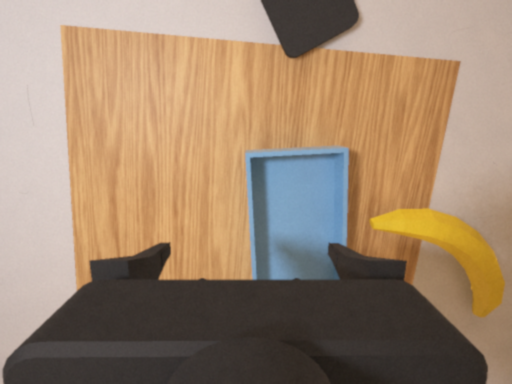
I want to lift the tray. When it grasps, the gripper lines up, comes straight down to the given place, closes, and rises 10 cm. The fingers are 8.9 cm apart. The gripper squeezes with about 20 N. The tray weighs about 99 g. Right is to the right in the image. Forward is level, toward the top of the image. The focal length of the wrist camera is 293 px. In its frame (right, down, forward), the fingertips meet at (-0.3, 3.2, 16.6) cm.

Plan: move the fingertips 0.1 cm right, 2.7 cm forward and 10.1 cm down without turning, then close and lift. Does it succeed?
No
